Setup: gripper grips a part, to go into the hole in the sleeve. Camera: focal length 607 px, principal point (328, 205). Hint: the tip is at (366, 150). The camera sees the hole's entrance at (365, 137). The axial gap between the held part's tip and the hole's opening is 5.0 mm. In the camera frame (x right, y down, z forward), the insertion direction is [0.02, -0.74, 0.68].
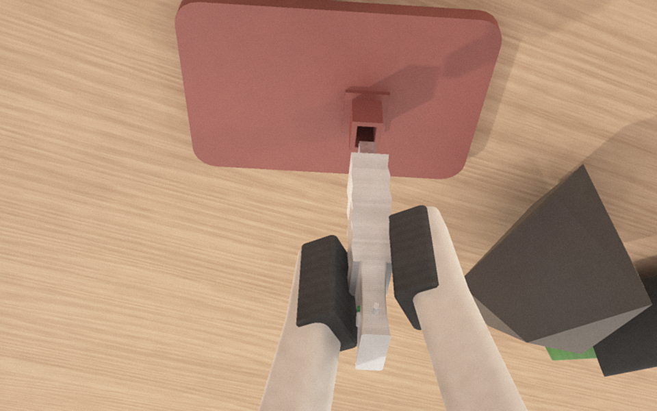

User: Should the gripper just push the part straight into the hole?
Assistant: Yes. It's lined up and straight, so slide it straight in.
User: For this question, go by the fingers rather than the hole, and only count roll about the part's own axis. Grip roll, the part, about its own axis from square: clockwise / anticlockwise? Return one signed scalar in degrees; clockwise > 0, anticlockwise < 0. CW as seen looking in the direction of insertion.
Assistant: 29
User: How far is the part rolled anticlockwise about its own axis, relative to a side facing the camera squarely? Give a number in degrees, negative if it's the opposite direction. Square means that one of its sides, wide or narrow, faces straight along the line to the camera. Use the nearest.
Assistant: -7
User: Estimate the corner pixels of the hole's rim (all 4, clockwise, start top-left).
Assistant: (357, 126), (376, 127), (373, 148), (355, 147)
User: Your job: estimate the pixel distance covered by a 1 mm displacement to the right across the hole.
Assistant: 3.8
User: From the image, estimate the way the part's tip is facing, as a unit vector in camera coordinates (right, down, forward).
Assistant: [0.02, -0.74, 0.68]
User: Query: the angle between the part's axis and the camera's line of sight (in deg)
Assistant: 42
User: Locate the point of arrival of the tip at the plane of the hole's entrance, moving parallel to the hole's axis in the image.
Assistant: (366, 137)
